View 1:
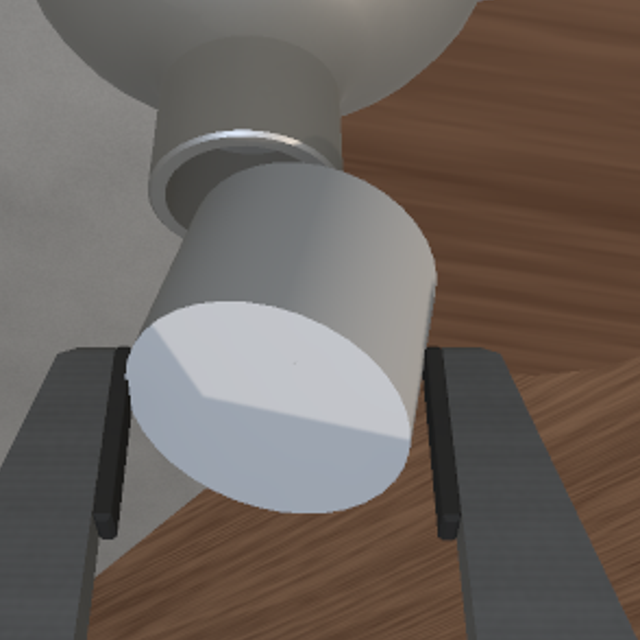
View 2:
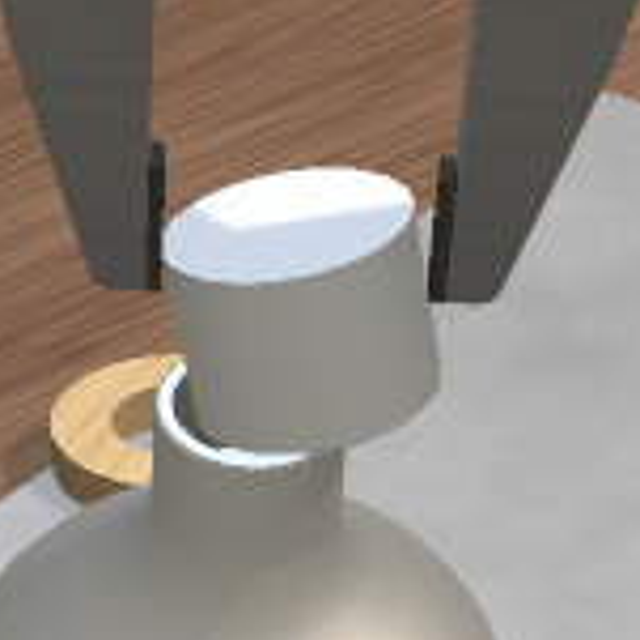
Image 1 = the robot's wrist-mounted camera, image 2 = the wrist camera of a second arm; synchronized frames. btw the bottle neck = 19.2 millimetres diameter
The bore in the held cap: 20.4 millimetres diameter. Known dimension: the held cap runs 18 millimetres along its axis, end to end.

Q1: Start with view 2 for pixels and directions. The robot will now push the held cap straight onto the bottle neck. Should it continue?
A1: No. Swing the held cap's tail end 14° right and 12° to the near side, pivoting on its leading end. Move the held cap 7 mm left and 3 mm to the far side. Then slide it straight on.
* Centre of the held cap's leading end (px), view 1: x=311, y=262
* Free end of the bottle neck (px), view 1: x=245, y=199
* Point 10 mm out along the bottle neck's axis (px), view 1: x=242, y=288
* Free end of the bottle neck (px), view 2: x=251, y=404
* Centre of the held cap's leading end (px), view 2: x=319, y=393
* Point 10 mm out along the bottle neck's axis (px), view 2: x=256, y=324
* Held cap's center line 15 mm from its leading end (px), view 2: x=292, y=253
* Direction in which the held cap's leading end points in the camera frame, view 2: [0.14, 0.85, 0.50]
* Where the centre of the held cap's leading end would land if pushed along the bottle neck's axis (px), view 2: x=316, y=431
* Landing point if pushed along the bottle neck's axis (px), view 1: x=310, y=222
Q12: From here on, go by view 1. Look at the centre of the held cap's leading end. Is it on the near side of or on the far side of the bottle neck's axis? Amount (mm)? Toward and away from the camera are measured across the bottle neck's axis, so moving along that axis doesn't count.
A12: Far side, 4 mm
